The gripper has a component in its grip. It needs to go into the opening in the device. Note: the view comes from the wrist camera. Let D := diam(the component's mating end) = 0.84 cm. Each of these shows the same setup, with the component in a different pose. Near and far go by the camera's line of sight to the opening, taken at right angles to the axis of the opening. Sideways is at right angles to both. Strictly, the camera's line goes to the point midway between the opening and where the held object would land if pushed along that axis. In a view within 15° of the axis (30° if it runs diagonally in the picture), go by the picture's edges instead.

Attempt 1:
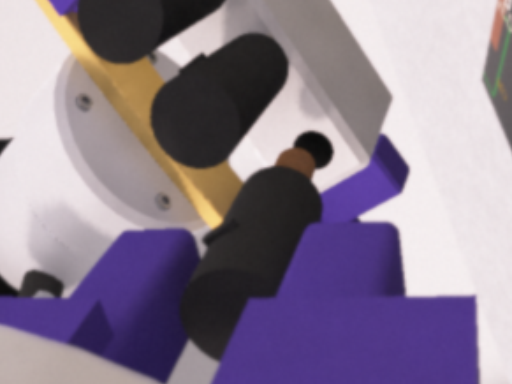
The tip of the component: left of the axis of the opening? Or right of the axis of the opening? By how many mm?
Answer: 1.6 mm left
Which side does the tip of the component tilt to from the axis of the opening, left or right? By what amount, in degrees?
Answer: 4 deg left
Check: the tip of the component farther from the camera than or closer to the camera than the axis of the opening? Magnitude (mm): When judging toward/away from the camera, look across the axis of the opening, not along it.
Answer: 2.1 mm closer

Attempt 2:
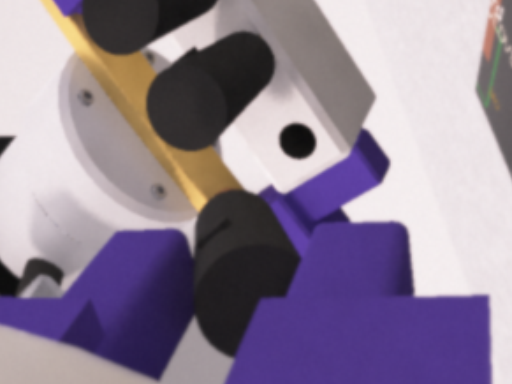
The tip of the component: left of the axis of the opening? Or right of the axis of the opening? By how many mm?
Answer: 8.1 mm left
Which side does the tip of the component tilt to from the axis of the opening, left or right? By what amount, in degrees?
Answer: 25 deg left
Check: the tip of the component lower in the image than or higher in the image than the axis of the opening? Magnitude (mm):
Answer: 3.2 mm lower

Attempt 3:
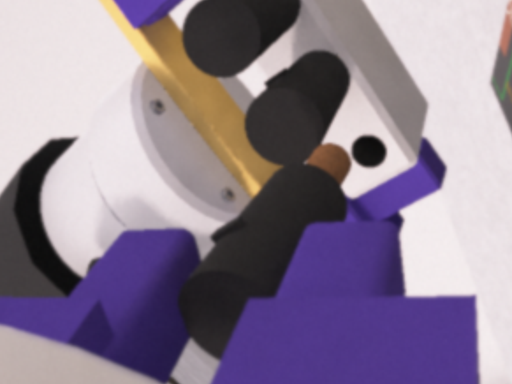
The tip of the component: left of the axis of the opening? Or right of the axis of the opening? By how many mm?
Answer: 6.9 mm left
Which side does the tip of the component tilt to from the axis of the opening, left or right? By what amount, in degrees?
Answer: 4 deg right
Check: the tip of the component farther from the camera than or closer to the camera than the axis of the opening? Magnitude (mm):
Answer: 12.2 mm closer

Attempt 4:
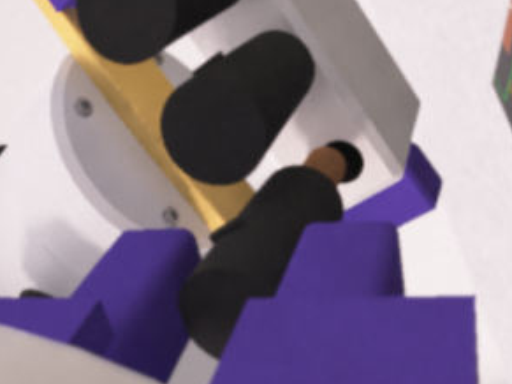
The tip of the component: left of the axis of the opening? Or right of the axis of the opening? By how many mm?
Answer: 2.4 mm left
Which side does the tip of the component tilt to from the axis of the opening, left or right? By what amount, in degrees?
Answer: 3 deg right
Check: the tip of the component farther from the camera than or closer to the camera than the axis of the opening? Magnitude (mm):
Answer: 1.7 mm farther

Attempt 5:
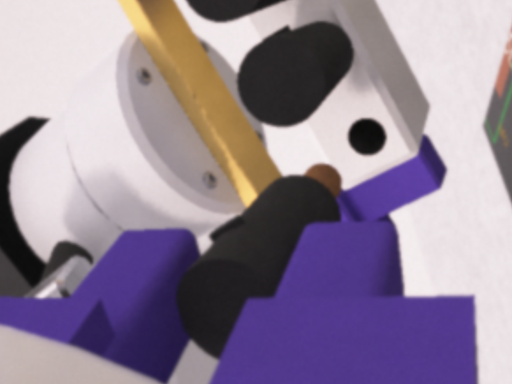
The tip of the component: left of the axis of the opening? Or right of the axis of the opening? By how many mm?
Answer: 3.4 mm left
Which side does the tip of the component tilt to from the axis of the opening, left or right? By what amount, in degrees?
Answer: 2 deg right
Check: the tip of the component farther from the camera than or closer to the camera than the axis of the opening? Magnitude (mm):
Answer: 4.0 mm farther

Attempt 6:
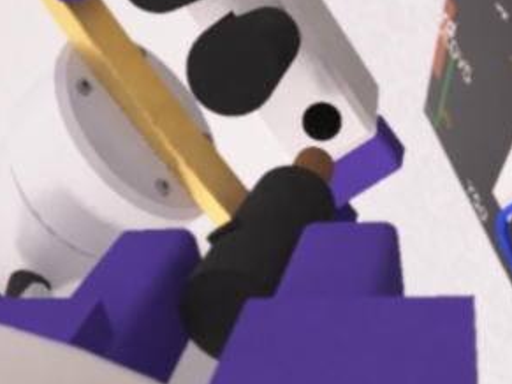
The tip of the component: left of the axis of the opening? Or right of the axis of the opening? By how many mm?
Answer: 1.6 mm right
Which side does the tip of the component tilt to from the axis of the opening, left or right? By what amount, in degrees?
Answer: 5 deg right
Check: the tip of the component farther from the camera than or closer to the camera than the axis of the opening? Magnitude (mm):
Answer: 2.6 mm farther

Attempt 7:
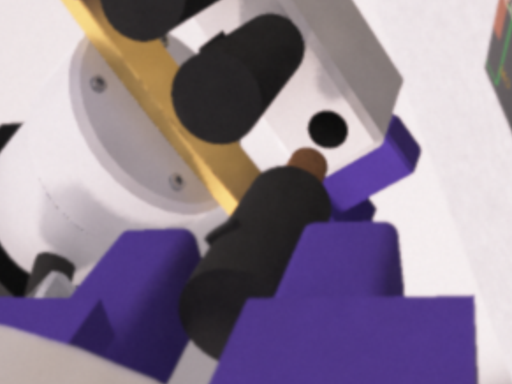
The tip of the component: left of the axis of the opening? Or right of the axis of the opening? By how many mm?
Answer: 0.0 mm
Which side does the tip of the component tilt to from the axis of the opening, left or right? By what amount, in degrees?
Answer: 1 deg left
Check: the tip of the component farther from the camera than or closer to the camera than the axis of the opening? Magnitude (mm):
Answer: 0.4 mm farther

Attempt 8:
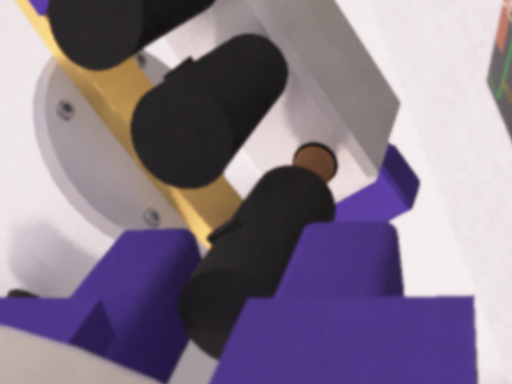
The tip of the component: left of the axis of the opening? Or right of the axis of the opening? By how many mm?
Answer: 0.0 mm
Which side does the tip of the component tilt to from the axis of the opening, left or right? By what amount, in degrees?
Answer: 0 deg
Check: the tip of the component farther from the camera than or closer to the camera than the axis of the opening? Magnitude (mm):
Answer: 0.0 mm
